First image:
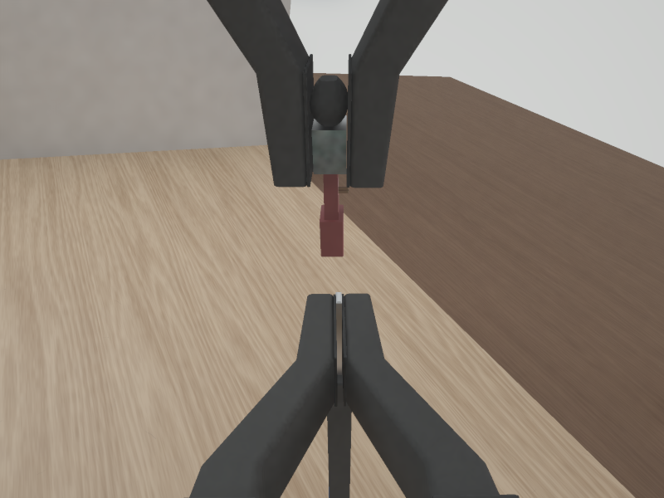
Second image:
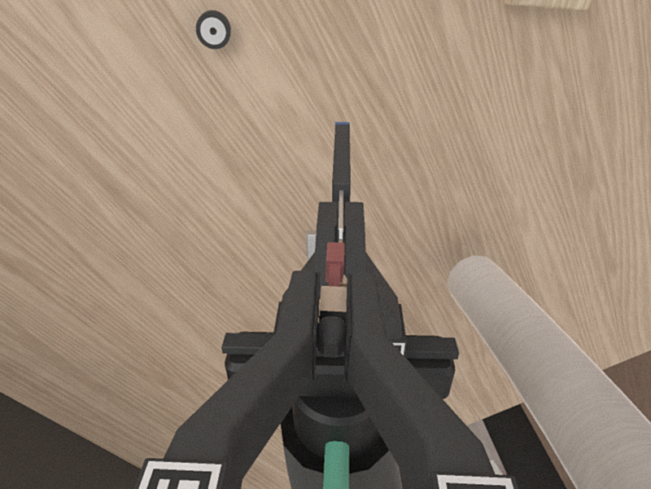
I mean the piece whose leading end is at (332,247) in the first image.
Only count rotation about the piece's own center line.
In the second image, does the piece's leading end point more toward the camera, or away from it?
away
